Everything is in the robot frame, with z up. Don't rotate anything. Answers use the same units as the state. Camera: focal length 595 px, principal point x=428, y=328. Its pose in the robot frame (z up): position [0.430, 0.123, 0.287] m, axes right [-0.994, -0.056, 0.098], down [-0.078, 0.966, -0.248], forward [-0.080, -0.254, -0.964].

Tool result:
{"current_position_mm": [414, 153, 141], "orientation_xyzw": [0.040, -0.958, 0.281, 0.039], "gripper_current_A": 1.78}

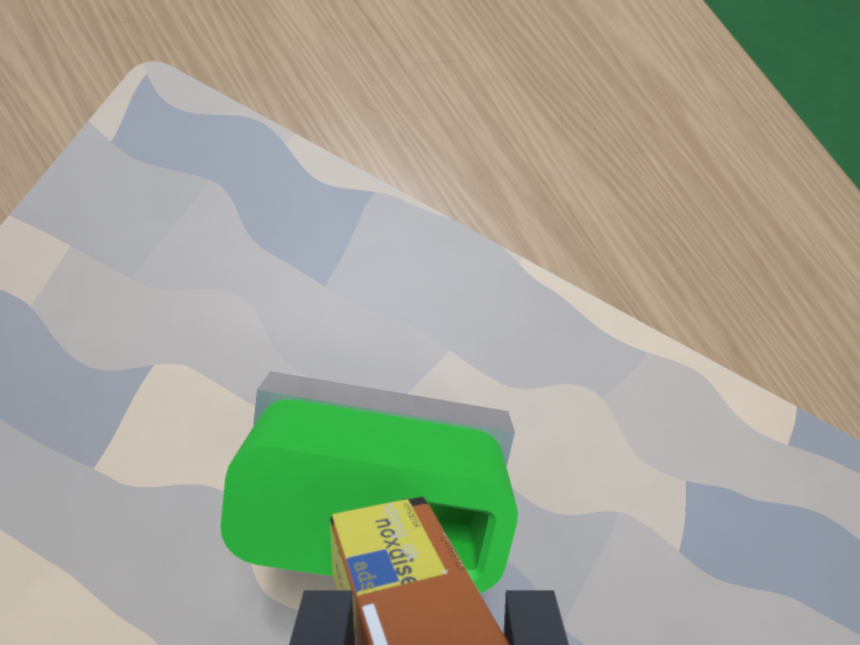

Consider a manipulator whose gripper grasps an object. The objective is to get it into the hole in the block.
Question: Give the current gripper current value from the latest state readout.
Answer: 1.78 A
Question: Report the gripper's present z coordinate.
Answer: 141 mm
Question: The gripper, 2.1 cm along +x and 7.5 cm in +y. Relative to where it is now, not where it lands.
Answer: [21, 75, 0]
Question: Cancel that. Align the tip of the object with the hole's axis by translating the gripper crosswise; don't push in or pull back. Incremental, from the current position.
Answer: [-18, 10, -5]
